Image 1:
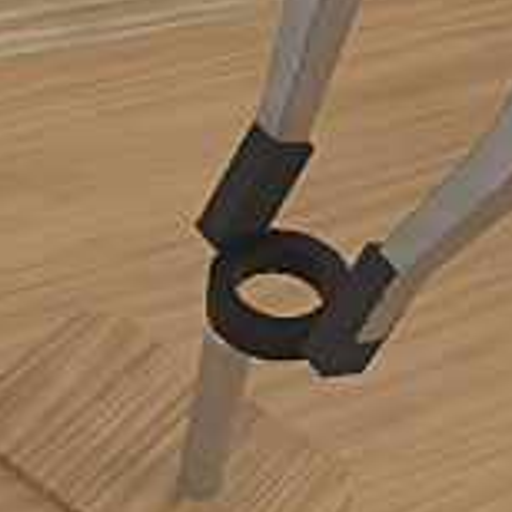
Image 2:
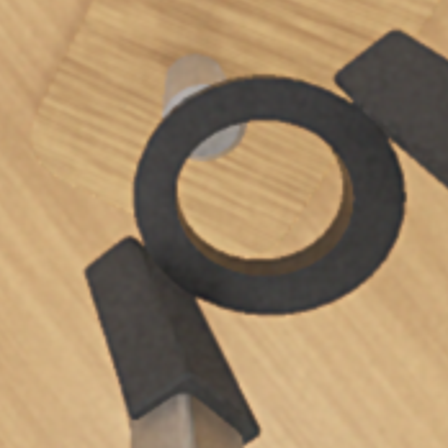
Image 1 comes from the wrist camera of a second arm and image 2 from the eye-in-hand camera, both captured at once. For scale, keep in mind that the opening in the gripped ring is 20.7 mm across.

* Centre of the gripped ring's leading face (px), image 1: (277, 307)
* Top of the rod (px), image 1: (231, 324)
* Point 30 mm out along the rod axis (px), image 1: (251, 226)
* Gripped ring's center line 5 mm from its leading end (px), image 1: (279, 292)
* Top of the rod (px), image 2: (204, 124)
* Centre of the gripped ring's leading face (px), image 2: (256, 187)
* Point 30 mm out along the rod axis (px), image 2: (213, 165)
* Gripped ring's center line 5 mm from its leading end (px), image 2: (259, 194)
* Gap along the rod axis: 1 mm
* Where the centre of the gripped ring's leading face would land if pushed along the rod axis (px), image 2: (256, 186)
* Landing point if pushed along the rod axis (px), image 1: (276, 310)
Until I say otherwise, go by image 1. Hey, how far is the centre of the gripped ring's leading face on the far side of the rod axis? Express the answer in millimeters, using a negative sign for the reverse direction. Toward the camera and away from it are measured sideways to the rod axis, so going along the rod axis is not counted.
7
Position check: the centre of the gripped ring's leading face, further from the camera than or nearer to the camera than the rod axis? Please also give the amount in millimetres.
7 mm further
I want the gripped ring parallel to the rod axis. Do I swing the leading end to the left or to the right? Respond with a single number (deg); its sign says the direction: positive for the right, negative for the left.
-3
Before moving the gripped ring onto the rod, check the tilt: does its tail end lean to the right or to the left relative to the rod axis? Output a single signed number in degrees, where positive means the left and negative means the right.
3
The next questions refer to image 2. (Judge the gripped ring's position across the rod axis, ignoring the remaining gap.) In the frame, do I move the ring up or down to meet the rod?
up
